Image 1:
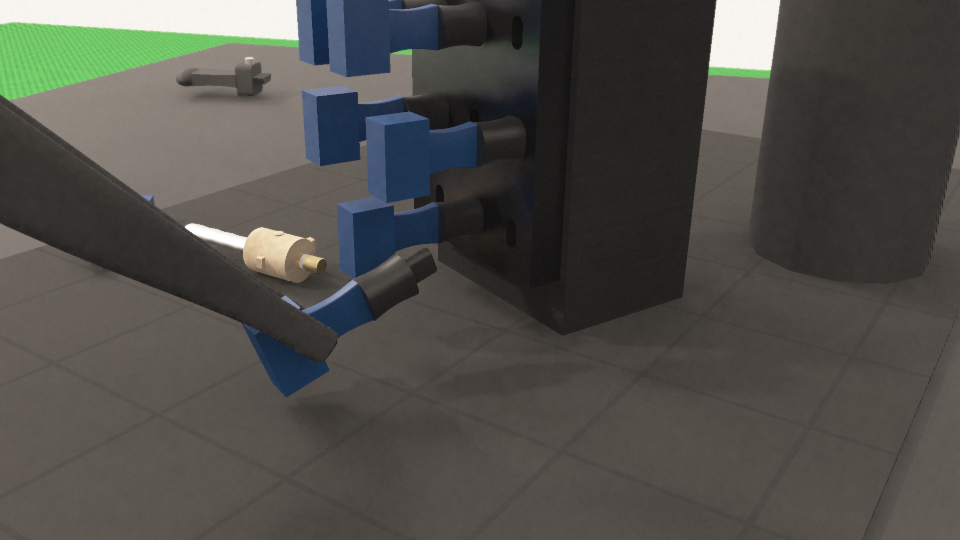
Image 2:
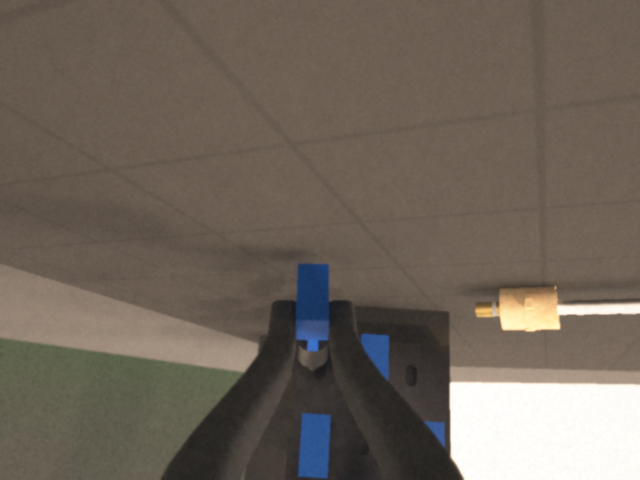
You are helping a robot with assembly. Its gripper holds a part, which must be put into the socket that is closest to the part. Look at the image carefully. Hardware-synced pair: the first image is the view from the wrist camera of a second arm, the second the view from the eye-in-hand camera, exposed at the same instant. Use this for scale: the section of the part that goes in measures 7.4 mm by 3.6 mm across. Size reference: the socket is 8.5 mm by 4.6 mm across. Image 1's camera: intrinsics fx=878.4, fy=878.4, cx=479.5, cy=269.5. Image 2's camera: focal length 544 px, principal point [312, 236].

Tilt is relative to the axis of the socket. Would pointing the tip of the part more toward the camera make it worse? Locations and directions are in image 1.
Yes
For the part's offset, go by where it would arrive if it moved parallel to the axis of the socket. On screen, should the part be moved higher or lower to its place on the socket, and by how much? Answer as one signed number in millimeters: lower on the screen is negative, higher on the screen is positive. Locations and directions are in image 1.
+1.7 mm
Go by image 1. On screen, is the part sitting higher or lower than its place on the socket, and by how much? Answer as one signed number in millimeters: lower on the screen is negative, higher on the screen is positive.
-1.7 mm
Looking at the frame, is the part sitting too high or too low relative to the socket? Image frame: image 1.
Too low
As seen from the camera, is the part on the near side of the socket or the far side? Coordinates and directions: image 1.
near
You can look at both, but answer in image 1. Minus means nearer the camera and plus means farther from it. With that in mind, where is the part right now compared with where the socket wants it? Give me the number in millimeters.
-2.1 mm
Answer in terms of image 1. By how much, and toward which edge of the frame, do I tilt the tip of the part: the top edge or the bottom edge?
16° toward the bottom edge
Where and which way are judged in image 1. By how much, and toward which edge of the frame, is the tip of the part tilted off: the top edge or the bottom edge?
16° toward the top edge
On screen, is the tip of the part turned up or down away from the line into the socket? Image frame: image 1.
up
